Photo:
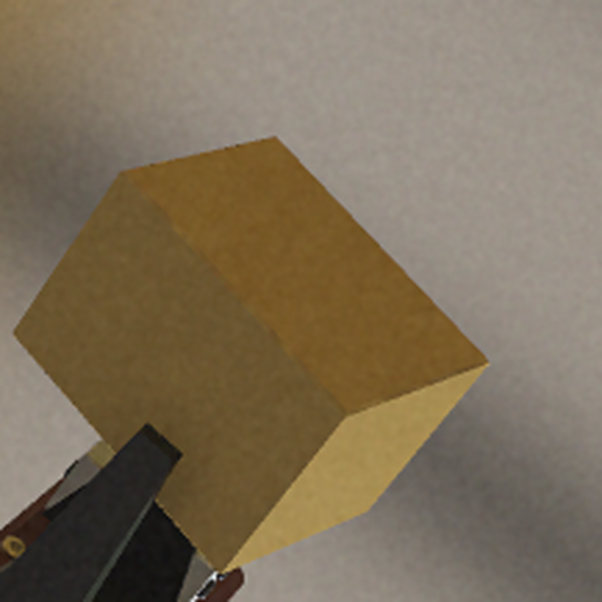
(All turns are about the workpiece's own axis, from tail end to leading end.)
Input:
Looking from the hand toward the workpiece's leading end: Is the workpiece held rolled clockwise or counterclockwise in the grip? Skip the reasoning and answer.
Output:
counterclockwise
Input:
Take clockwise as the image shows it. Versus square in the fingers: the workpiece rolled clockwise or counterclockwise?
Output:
clockwise
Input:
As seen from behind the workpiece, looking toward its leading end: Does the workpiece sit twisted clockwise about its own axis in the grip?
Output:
no
